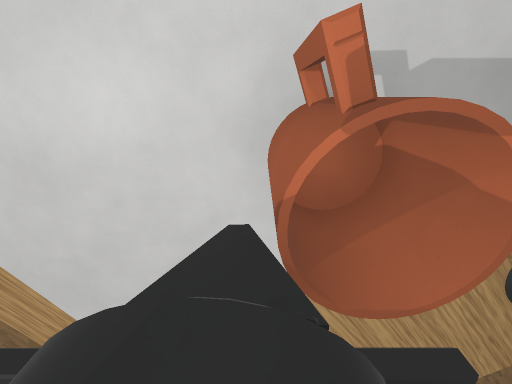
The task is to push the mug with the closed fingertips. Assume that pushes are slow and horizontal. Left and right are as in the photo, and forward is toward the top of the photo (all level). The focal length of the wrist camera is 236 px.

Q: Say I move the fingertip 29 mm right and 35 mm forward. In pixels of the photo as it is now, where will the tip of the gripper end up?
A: [308, 158]

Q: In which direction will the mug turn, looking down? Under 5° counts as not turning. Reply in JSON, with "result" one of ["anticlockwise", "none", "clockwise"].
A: {"result": "clockwise"}

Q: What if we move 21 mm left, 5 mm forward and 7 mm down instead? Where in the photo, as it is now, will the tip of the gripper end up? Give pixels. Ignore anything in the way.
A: [197, 213]

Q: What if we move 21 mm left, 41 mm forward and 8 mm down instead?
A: [189, 140]
